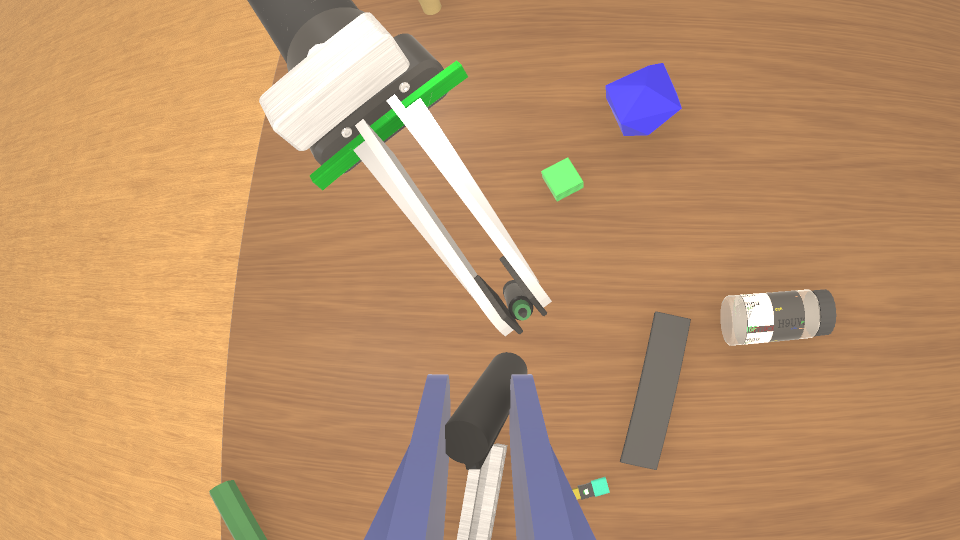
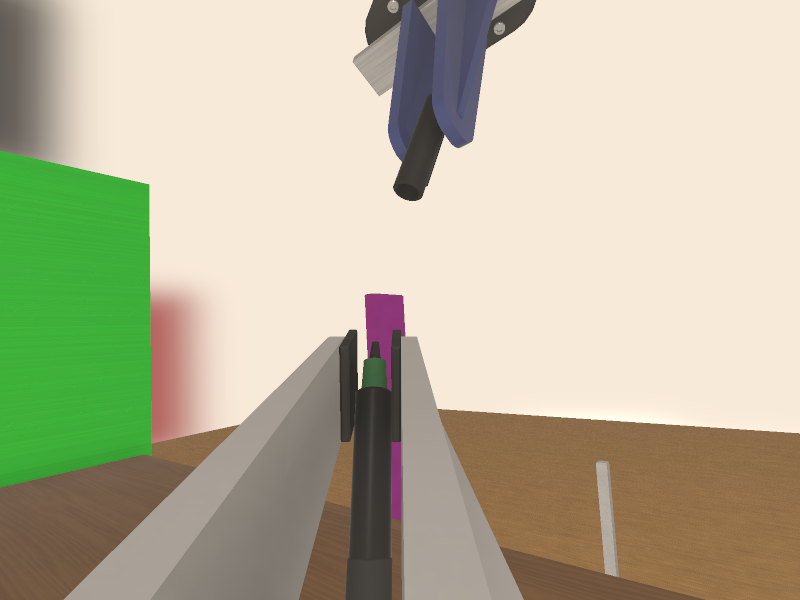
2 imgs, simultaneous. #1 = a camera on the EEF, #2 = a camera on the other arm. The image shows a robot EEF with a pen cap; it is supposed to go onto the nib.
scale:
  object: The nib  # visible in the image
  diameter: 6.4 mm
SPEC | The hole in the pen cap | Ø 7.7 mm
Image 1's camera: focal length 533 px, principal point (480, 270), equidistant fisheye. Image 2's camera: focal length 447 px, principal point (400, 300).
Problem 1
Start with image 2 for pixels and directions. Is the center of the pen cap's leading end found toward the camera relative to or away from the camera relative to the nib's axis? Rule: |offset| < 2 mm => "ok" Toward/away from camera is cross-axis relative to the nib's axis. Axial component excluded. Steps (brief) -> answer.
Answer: Leading end at (407, 192), nib at (375, 342)
Gap along the axis ≈ 49.2 mm
Pushed straight on, it lands at (409, 341)
Its miss has a component of 1.9 px toward the camera
Scale that way ≈ 1.41 px/mm
Offset = 1.9 / 1.41 = 1.3 mm
Answer: ok
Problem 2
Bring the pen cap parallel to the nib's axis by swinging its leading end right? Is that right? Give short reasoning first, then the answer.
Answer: Leading end at (407, 192)
30 mm back along its center line: (433, 119)
If it were straight, that would be at (406, 122)
The difference has a component of 25.9 px right
At about 2.98 px/mm, that's 25.9 / 2.98 = 8.7 mm
Its rear end leans asin(8.7 / 30) = 17° that way, so its leading end points left
Answer: Yes
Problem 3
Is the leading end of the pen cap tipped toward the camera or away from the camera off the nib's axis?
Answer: Away
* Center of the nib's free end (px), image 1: (523, 315)
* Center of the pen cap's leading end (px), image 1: (508, 369)
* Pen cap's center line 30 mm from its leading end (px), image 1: (473, 426)
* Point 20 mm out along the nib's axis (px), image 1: (529, 327)
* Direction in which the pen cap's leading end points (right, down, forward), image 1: [0.28, -0.21, 0.94]
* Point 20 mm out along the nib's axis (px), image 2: (377, 276)
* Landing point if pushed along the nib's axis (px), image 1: (501, 327)
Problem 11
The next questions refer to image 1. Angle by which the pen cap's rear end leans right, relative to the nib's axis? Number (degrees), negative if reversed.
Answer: -16
